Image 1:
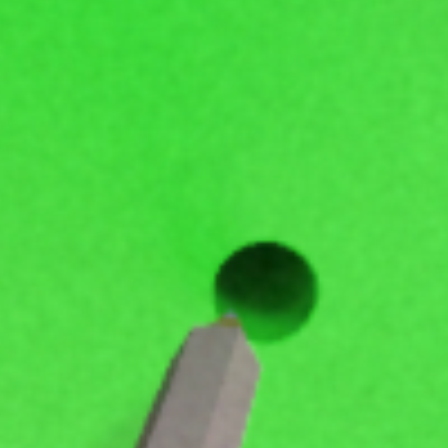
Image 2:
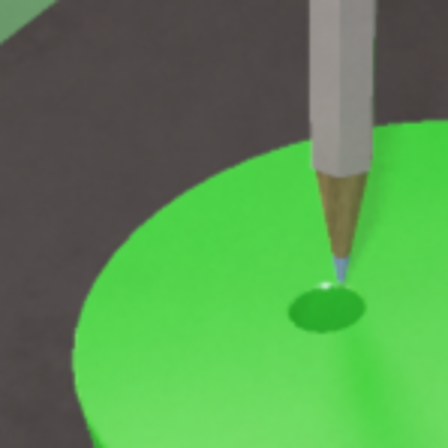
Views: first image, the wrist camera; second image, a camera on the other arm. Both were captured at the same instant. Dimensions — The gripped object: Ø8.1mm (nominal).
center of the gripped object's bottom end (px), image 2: [341, 281]
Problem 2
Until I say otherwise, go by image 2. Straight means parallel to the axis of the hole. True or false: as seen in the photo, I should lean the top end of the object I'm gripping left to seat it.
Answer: True
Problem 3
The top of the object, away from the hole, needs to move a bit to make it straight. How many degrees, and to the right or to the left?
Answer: 6° to the left
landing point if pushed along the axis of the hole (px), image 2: [342, 292]
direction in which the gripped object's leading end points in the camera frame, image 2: [0.00, 0.77, 0.64]
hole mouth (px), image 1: [264, 293]
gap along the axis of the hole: 2 mm
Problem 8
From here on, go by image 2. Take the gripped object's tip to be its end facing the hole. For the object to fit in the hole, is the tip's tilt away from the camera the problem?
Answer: No
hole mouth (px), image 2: [326, 307]
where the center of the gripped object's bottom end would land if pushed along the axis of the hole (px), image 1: [230, 311]
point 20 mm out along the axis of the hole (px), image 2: [308, 171]
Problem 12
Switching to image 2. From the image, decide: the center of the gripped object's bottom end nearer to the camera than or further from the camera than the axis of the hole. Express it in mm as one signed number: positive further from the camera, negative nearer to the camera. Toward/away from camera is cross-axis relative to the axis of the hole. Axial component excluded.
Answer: +3
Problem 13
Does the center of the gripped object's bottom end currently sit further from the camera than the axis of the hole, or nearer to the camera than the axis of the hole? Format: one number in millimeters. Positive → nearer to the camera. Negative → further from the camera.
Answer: -3
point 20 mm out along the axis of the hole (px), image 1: [275, 350]
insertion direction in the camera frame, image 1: [0.10, -0.31, 0.95]
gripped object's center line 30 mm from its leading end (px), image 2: [343, 59]
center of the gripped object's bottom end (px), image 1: [231, 316]
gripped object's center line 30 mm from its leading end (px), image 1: [201, 405]
